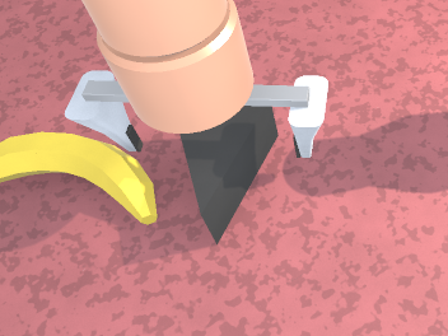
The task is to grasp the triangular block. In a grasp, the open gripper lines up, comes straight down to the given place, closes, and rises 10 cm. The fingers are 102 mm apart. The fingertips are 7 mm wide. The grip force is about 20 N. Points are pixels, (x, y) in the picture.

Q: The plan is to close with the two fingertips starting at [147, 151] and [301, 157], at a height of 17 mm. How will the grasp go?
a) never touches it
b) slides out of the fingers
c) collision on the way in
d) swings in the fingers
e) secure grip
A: e
